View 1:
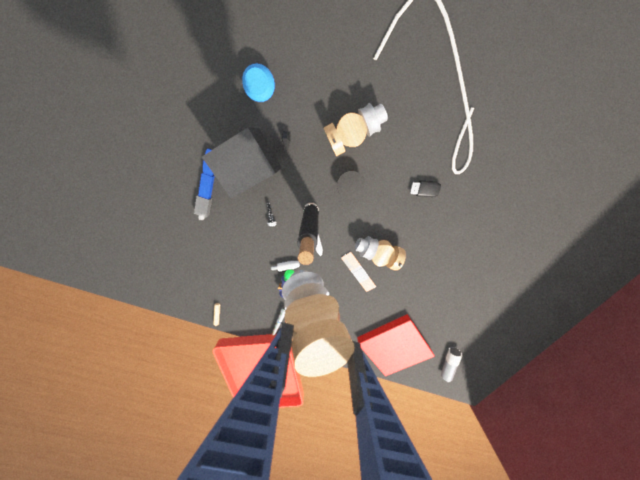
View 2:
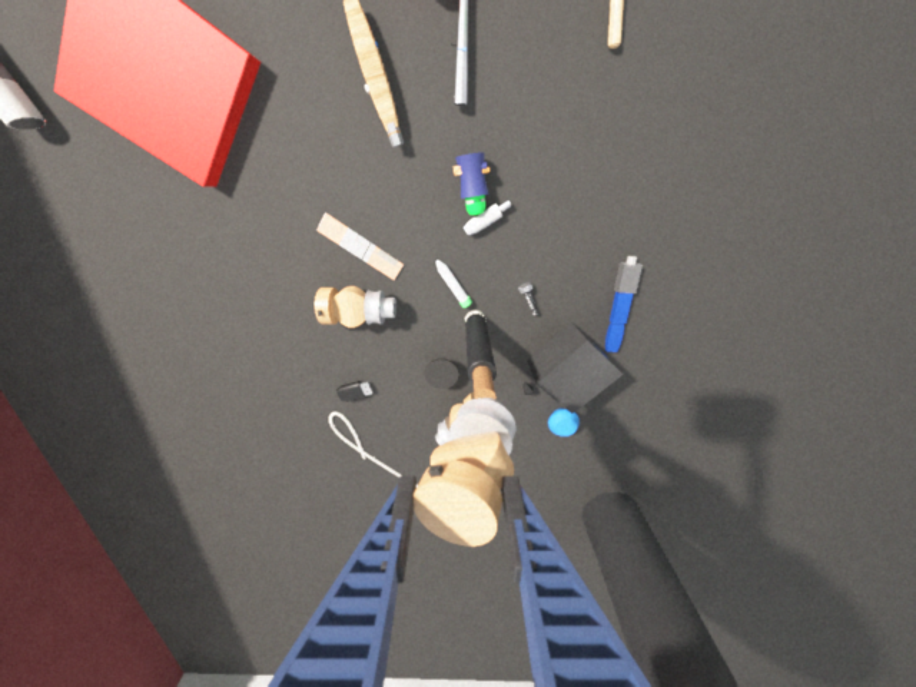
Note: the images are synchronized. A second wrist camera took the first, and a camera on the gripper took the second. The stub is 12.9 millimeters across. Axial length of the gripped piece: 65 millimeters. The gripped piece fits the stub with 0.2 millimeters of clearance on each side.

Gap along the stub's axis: 22 mm
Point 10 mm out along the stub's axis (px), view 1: x=304, y=264
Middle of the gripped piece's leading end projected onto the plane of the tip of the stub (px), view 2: x=487, y=388
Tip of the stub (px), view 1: x=305, y=258
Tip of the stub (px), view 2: x=485, y=397
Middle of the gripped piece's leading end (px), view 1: x=300, y=279
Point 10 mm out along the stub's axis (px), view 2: x=486, y=407
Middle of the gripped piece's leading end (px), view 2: x=490, y=411
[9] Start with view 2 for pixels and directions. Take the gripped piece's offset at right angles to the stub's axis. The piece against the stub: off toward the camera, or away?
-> toward the camera
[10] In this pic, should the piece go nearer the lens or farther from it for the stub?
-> Farther
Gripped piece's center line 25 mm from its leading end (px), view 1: x=307, y=302
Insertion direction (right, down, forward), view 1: [0.00, -0.43, 0.90]
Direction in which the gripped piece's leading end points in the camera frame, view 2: [0.30, -0.42, 0.86]
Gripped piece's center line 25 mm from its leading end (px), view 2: x=479, y=442
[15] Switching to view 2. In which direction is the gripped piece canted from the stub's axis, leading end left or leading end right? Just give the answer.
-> Right
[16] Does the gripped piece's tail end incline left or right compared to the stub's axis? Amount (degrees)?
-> 17 deg left
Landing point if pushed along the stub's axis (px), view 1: x=302, y=264
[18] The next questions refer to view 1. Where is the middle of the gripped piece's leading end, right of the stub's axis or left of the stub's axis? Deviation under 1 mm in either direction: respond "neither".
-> Left
